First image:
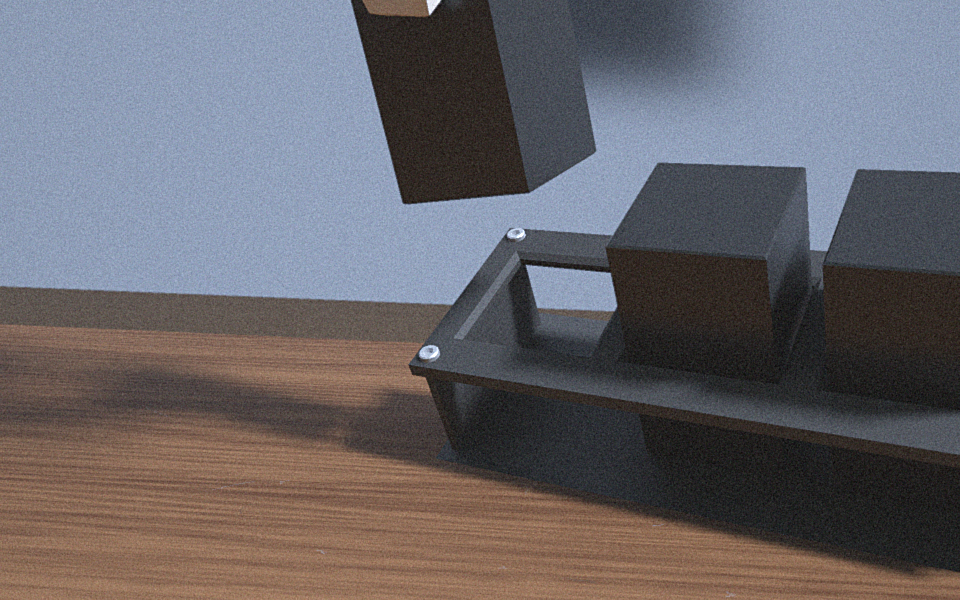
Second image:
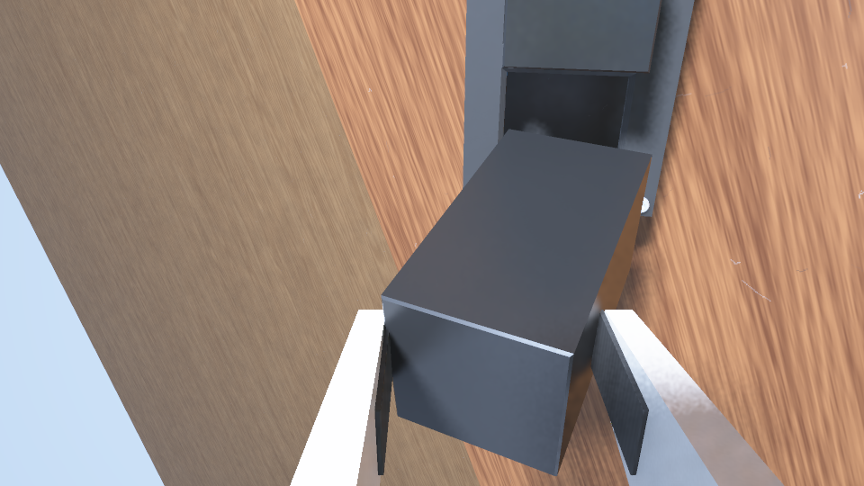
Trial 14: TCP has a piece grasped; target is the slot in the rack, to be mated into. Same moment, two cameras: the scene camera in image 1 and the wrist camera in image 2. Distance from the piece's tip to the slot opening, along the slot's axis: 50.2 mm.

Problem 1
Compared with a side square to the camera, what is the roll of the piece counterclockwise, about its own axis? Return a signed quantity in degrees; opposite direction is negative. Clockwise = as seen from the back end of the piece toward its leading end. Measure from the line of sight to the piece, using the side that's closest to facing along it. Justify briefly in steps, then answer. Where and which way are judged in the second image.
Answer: Across its leading end, its midline runs from (509, 186) to (638, 214)
Square to the camera, that would run from (512, 171) to (632, 229)
So it's rolled about 17° counterclockwise
Answer: 17
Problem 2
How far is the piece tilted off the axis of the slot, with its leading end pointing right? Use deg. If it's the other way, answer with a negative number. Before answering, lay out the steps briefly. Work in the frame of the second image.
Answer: Leading end at (571, 200)
50 mm back along its center line: (521, 295)
If it were straight, that would be at (576, 284)
The difference has a component of 55.6 px left
At about 3.73 px/mm, that's 55.6 / 3.73 = 14.9 mm
Its back end leans asin(14.9 / 50) = 17° that way, so its leading end points right
Answer: 17
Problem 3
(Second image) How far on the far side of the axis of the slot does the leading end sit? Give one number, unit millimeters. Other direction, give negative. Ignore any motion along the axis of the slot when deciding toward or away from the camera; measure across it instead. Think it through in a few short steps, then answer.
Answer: The second image: leading end at (571, 200), slot at (561, 133)
The first image: leading end at (501, 178), slot at (550, 299)
Let g be the gap along the axis, d the offset away from the second image's camera, and s the offset to the right in the second image
s ≈ 2.5 mm
In the second image it looks 22.1 mm out along the axis: 0.35 g + 0.94 d - 0.01 s = 22.1
In the first image it looks 40.1 mm out along the axis: 0.8 g + 0.25 d - 0.54 s = 40.1
Solving: g = 50.3 mm, d = 4.8 mm
Answer: 4.8
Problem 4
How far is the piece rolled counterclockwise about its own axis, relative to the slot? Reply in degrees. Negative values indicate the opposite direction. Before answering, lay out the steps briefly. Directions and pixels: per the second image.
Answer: Across its leading end, its midline runs from (509, 186) to (638, 214)
Matched to the slot, that would run from (509, 186) to (638, 214)
So it's rolled about 0°
Answer: 0
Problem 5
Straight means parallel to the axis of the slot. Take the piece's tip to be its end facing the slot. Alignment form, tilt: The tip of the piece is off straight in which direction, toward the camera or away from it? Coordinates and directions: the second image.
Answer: The tip is off straight by 6° toward the camera.
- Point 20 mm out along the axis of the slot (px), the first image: (538, 252)
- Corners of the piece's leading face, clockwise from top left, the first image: (405, 204), (479, 166), (594, 153), (528, 193)
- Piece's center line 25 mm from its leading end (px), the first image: (483, 99)
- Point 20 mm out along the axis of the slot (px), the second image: (562, 152)
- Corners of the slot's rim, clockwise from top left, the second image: (506, 73), (630, 78), (612, 189), (500, 182)
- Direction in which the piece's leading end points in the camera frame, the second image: [0.43, -0.58, 0.69]
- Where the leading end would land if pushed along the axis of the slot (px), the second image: (568, 143)
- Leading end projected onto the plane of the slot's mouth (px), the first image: (535, 304)
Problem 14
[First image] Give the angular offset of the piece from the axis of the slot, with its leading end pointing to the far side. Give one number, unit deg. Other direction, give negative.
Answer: -18
